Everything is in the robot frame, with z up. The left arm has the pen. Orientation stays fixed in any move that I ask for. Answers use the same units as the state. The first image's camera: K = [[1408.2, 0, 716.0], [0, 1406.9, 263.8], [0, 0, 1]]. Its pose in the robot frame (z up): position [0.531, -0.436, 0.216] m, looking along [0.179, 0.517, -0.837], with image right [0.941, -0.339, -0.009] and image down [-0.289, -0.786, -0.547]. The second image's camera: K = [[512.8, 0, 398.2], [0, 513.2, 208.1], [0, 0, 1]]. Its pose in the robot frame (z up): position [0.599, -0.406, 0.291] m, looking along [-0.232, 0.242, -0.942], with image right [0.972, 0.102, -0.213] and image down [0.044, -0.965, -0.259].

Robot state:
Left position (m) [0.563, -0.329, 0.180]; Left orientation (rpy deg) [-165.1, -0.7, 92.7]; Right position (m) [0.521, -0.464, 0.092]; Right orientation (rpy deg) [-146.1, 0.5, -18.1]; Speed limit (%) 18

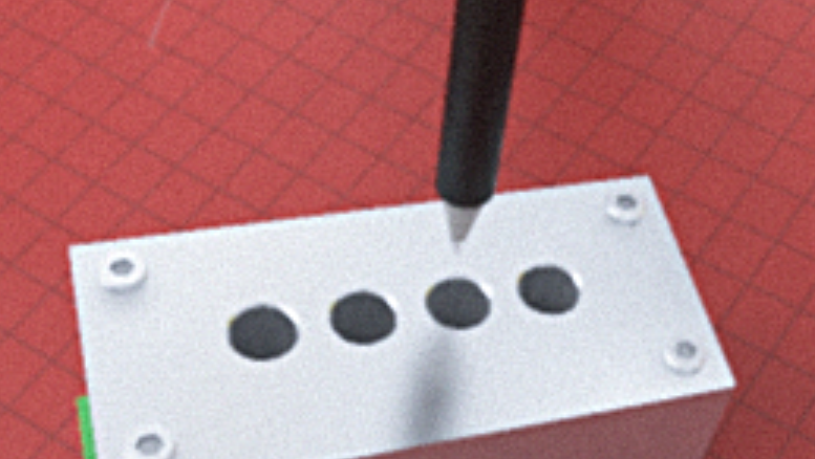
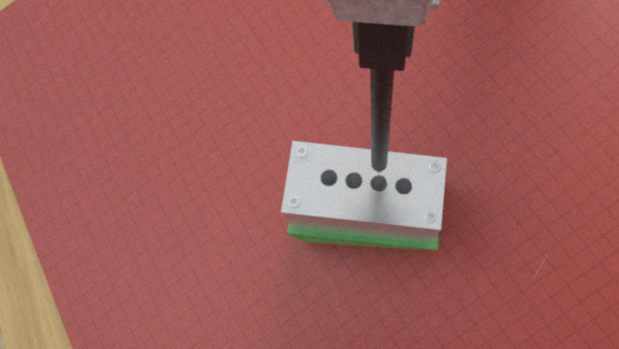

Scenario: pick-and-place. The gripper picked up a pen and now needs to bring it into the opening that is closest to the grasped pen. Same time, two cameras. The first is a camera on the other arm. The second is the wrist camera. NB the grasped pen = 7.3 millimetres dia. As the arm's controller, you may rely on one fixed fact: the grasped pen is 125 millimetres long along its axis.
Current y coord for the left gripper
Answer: -0.329 m
